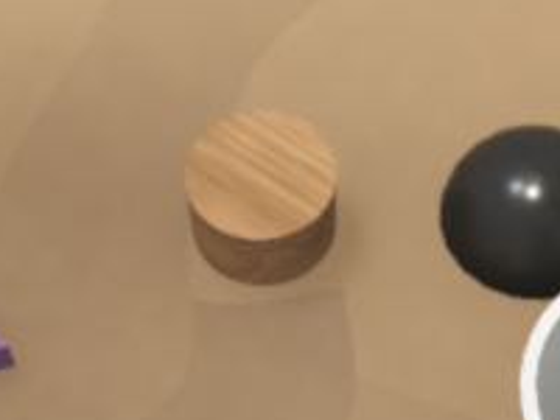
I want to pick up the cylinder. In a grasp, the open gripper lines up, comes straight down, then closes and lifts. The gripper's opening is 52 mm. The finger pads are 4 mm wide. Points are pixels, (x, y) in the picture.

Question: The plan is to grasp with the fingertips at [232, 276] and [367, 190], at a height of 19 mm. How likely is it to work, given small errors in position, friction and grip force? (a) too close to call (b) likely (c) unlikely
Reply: c
